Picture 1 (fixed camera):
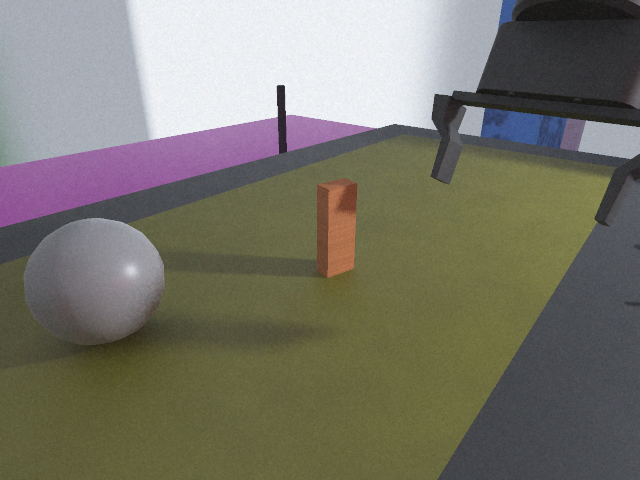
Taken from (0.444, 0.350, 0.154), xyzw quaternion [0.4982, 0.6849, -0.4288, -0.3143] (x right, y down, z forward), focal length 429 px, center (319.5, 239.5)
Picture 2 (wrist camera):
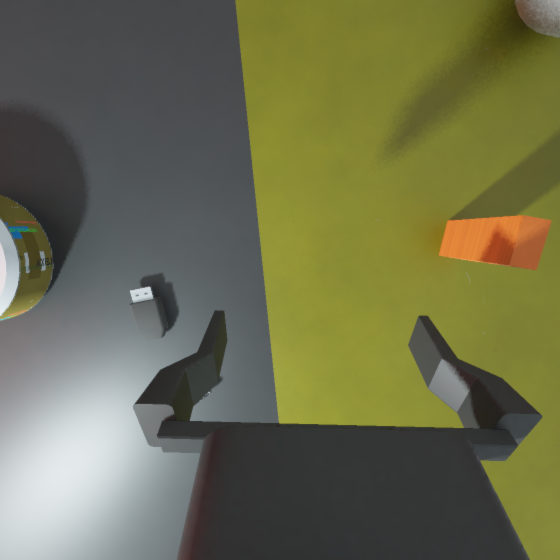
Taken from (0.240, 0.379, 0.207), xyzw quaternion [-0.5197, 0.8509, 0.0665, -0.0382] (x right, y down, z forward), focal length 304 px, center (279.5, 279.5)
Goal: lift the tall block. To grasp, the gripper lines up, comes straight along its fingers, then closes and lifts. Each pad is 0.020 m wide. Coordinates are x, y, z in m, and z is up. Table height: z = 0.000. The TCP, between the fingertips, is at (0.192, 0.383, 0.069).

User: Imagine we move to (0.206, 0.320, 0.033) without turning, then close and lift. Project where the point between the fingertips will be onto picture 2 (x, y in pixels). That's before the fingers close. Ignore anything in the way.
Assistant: (400, 239)

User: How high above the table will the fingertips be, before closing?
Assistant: 0.033 m

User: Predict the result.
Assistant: A finger hits the tall block on the way in.
